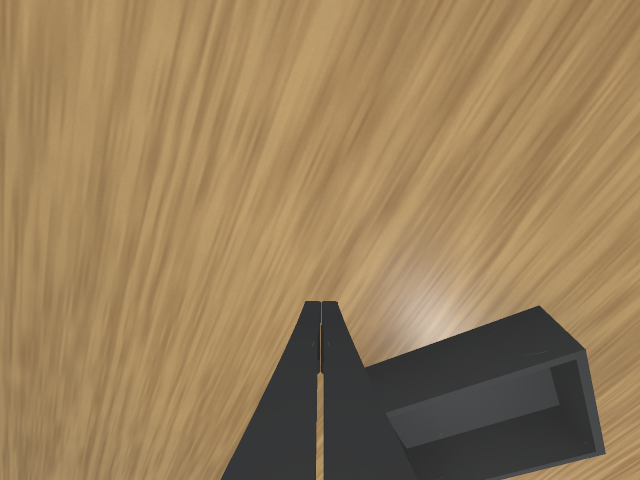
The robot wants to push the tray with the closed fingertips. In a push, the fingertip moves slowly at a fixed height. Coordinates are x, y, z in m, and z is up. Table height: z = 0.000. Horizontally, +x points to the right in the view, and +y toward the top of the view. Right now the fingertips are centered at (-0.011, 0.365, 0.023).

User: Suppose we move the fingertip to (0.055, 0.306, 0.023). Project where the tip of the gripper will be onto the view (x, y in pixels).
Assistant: (462, 409)

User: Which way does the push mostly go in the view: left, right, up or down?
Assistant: right

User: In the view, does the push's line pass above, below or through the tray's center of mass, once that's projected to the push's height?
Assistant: Through it

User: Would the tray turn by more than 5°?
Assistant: No.
